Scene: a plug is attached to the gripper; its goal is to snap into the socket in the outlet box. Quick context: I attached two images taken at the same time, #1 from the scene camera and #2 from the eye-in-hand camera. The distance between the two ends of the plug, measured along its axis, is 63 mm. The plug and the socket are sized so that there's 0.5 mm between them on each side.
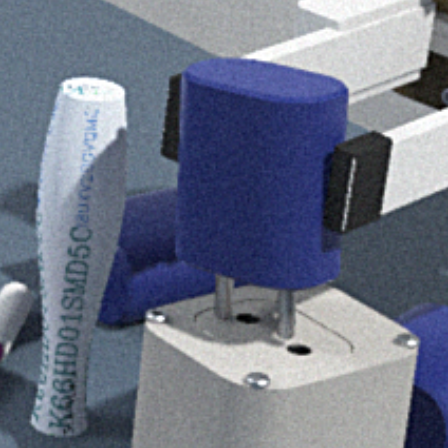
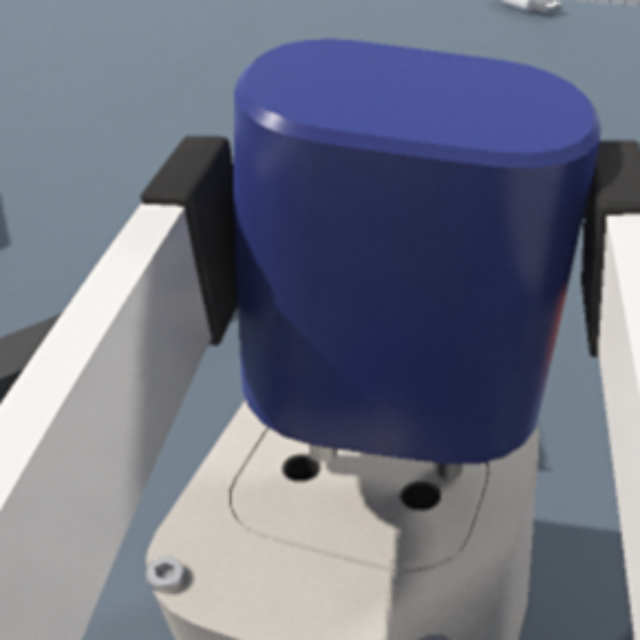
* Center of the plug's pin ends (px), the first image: (254, 327)
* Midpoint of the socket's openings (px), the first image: (273, 333)
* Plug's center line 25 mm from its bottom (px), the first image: (258, 229)
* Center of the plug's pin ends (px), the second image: (385, 462)
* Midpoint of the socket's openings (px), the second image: (359, 482)
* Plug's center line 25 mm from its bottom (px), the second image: (395, 345)
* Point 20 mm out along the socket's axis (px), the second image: (348, 388)
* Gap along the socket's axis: 1.4 mm
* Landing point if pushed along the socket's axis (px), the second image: (385, 468)
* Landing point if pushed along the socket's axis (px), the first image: (253, 332)

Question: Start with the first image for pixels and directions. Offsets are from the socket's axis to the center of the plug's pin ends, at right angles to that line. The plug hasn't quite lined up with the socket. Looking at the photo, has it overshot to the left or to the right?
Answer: It has overshot to the left.

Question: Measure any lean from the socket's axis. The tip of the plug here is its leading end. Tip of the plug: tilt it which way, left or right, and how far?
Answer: 4° to the left

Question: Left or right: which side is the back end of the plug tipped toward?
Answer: Left

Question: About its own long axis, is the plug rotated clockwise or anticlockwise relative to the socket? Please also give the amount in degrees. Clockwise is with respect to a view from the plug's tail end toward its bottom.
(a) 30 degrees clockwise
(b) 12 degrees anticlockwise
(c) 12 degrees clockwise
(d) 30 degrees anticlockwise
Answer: b

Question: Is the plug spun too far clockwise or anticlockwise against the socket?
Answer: anticlockwise

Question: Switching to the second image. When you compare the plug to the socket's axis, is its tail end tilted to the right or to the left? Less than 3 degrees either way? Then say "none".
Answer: Right

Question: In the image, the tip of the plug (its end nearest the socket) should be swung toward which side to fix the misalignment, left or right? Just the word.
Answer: right
